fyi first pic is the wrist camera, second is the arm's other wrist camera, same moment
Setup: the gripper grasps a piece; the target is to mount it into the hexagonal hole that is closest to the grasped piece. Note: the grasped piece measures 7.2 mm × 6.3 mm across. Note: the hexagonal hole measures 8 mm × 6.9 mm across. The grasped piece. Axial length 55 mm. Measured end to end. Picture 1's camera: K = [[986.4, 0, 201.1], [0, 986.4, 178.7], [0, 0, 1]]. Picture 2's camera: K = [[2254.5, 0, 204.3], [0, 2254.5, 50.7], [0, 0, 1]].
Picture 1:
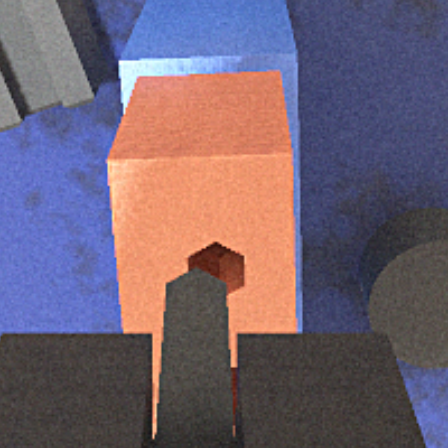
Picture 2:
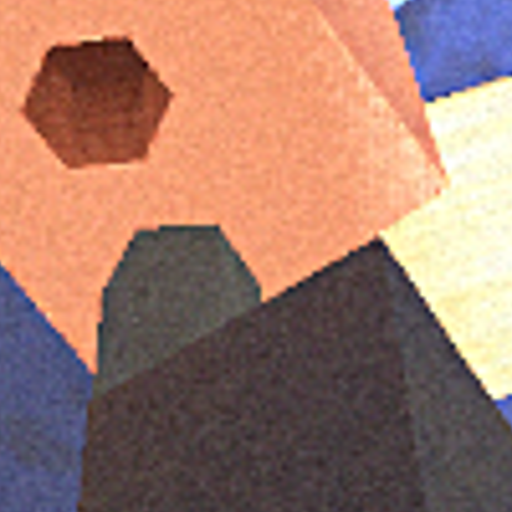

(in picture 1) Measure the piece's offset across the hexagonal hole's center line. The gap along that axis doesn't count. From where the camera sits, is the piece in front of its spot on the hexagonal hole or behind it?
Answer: in front
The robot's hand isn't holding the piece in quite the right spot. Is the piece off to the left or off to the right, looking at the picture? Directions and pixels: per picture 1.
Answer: It's off to the left.
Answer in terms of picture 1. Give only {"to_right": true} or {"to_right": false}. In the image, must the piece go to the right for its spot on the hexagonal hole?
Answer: {"to_right": true}
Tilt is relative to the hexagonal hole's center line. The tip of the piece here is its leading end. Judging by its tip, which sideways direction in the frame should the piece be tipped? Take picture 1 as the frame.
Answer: Right
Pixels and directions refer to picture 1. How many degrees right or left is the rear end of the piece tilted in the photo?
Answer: 2° right.
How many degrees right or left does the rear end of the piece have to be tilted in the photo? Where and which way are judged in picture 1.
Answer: 2° left.
